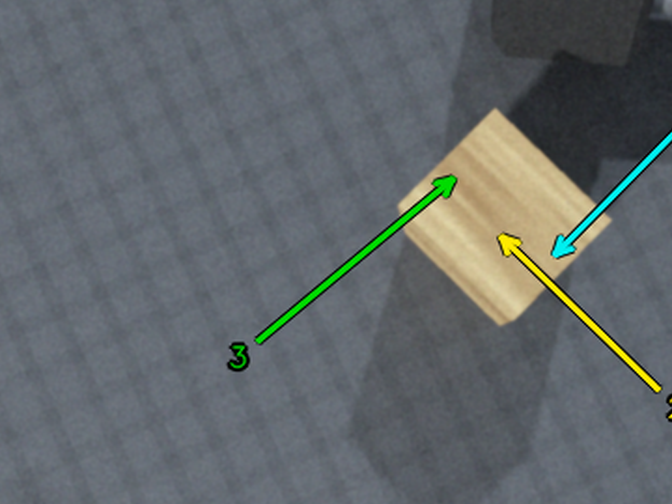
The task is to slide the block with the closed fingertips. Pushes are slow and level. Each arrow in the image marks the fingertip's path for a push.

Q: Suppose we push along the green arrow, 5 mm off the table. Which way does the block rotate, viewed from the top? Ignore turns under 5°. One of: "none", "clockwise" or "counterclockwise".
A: clockwise
